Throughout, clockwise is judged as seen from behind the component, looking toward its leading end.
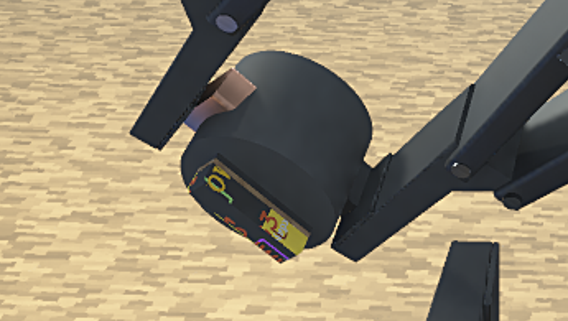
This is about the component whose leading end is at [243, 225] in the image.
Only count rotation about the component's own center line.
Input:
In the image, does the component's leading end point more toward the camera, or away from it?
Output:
toward

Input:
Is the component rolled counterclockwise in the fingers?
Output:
yes

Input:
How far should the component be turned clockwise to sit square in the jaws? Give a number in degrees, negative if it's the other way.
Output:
11
